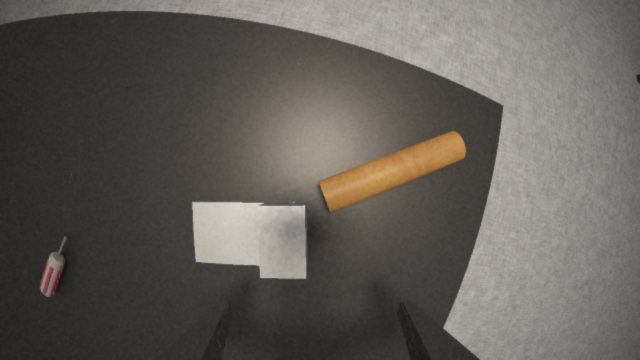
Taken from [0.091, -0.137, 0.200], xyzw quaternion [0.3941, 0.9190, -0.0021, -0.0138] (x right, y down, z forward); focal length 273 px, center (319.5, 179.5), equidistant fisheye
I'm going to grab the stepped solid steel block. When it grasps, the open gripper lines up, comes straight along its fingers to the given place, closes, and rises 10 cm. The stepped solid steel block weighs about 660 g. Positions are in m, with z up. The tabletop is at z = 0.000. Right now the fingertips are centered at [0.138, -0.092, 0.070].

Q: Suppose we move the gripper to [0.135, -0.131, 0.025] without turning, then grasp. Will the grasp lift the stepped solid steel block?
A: Yes

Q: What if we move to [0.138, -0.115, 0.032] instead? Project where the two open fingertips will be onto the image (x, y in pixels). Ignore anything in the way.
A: [220, 259] and [356, 261]
